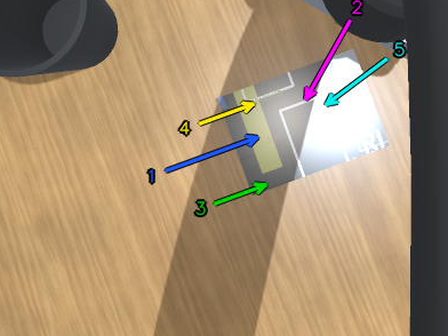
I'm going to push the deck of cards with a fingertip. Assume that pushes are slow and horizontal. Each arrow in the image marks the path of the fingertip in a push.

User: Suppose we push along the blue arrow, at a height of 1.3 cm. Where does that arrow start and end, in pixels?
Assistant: From (166, 170) to (256, 137)

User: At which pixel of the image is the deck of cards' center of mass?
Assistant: (302, 121)

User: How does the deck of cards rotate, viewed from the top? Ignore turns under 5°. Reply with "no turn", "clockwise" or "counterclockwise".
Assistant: no turn
